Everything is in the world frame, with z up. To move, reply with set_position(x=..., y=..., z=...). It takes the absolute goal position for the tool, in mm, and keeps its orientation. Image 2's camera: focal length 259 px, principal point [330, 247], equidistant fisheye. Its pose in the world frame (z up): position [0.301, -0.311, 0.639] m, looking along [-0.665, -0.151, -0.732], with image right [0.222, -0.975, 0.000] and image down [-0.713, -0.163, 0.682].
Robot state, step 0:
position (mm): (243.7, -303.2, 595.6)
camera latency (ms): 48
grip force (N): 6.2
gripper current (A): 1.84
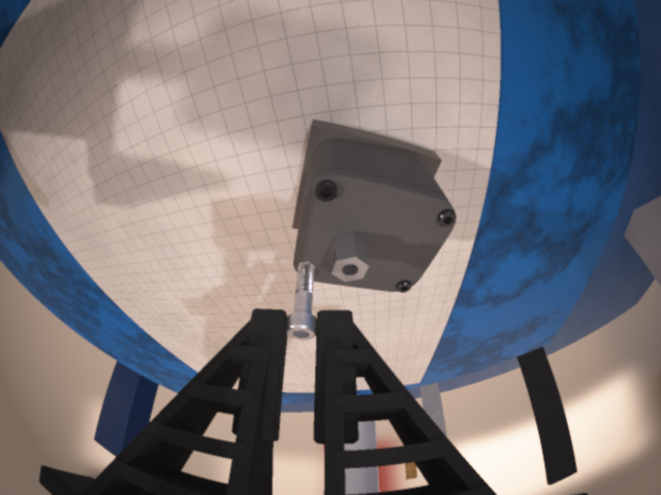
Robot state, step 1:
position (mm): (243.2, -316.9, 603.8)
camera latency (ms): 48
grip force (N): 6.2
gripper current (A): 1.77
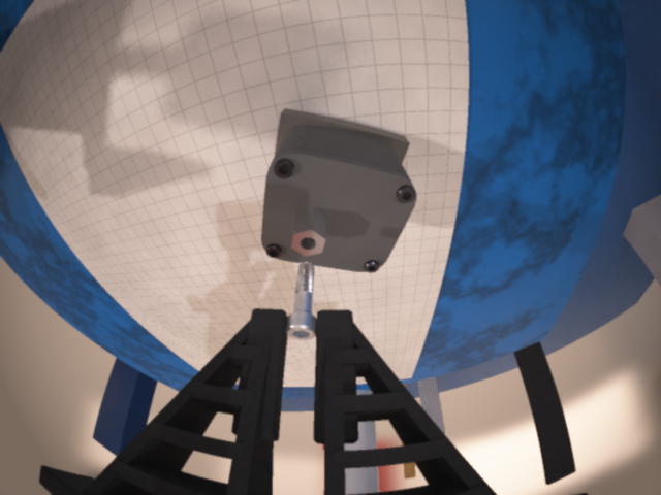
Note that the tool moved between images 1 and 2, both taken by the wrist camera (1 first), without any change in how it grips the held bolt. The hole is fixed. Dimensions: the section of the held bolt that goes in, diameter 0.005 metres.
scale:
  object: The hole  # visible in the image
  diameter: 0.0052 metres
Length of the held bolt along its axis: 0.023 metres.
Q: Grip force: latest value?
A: 6.2 N
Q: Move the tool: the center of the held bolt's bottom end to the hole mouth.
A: set_position(x=244.0, y=-316.7, z=594.4)
